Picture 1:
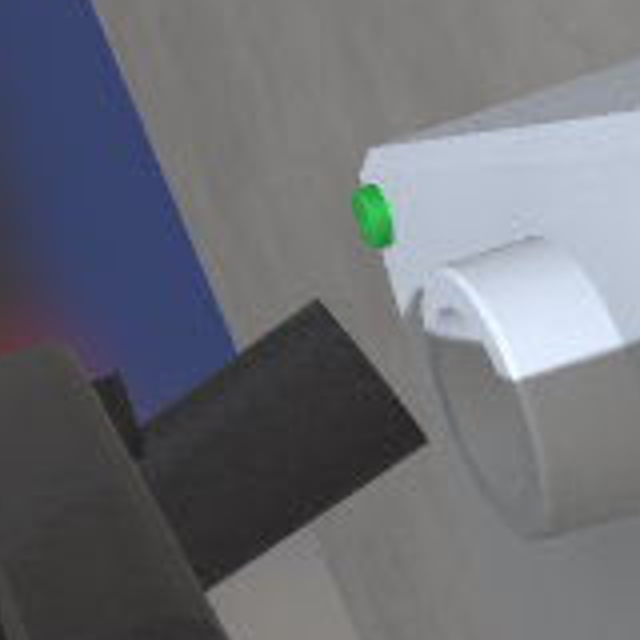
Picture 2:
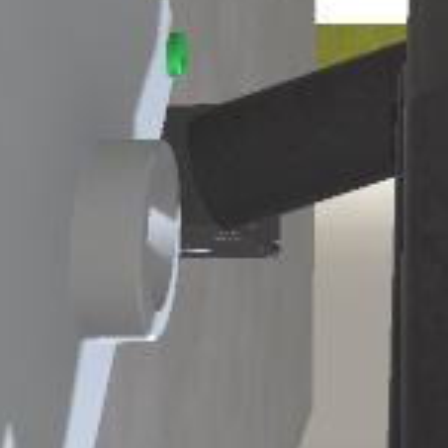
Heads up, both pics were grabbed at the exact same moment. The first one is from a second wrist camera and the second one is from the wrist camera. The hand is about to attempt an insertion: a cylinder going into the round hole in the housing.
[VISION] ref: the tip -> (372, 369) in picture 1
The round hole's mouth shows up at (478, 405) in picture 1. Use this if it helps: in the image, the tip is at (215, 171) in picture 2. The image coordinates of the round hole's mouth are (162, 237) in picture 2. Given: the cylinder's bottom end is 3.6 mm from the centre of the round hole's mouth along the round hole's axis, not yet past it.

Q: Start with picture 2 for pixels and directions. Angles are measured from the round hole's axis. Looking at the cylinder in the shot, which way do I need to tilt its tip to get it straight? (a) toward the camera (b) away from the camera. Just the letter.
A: a
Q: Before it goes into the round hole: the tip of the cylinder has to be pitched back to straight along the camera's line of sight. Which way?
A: Toward the lens
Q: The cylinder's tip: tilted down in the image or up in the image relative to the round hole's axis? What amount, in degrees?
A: Down, 17°
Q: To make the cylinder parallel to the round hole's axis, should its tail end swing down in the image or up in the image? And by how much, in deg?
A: Down, 17°
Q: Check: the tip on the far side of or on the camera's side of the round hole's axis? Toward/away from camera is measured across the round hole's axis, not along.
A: Far side
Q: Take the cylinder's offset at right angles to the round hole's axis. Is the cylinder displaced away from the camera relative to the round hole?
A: Yes
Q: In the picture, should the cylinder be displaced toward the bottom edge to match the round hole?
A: Yes
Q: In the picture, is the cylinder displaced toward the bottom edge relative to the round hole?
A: No
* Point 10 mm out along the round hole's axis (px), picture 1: (325, 452)
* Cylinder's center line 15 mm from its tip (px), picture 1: (199, 489)
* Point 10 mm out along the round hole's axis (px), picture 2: (265, 236)
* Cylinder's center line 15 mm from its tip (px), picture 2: (346, 126)
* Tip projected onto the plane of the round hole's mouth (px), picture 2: (181, 171)
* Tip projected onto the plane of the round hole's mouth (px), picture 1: (421, 353)
